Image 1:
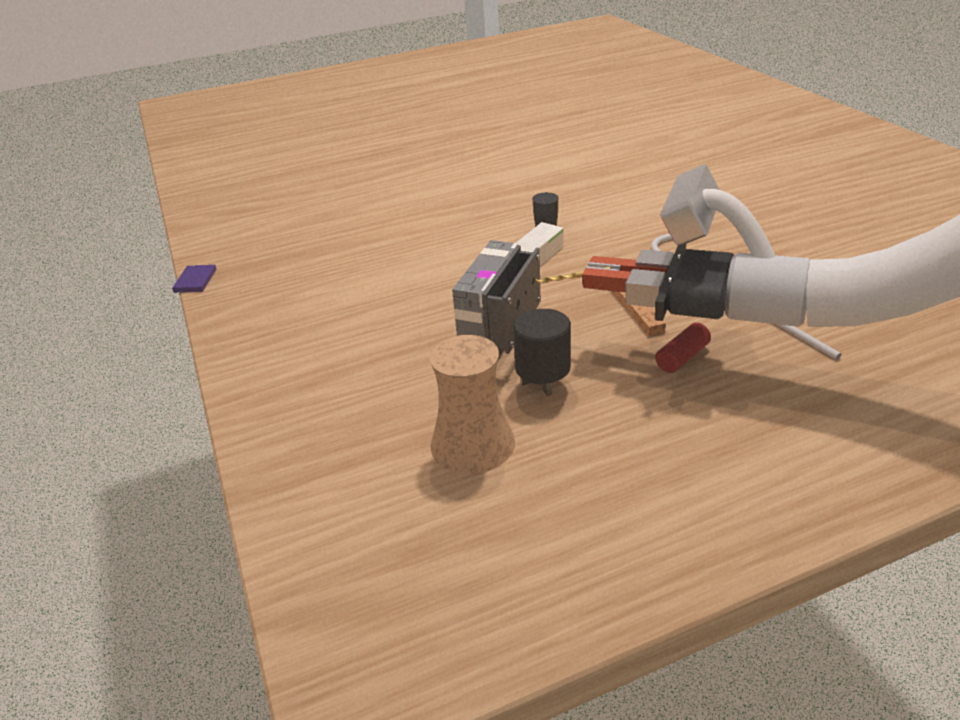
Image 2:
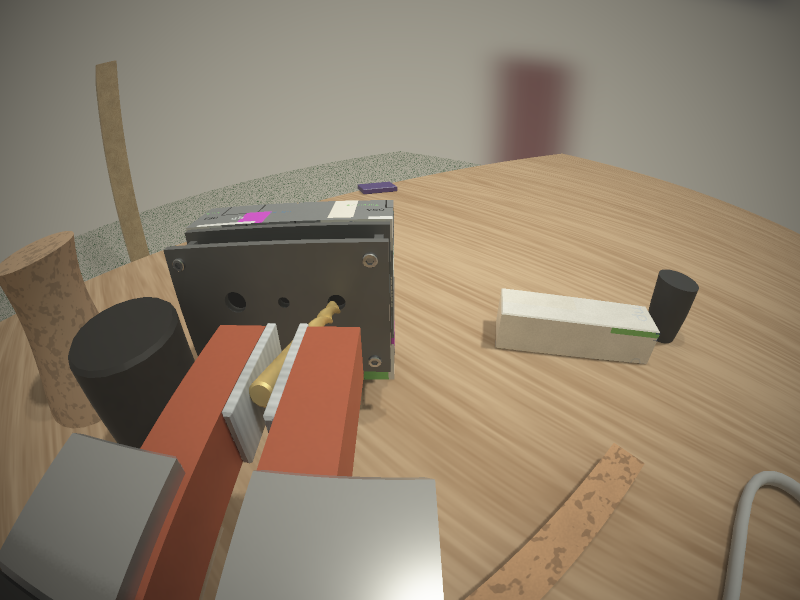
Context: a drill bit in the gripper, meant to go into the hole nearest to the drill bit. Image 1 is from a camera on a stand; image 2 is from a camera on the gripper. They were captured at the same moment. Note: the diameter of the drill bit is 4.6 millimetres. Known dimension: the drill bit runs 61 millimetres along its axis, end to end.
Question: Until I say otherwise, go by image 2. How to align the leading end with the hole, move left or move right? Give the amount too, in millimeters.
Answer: 0 mm
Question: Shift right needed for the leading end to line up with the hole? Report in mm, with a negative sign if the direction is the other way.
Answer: 0
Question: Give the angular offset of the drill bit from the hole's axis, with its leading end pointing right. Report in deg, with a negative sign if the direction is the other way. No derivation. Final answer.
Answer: 7.3
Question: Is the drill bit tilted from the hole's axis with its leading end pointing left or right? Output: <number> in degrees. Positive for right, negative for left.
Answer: 7.3
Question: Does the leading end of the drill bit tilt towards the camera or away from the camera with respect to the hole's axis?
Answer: away
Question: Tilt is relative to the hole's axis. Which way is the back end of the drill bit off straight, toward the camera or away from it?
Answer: Toward the camera, by 17.9°.
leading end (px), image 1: (537, 281)
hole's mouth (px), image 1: (533, 281)
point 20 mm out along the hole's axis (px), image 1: (557, 284)
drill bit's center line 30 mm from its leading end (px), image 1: (572, 275)
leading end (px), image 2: (334, 307)
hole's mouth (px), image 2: (336, 302)
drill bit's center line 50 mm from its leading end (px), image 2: (283, 368)
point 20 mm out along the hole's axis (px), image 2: (326, 340)
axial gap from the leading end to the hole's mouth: 3 mm
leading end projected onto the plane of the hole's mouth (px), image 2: (336, 301)
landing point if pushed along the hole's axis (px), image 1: (533, 280)
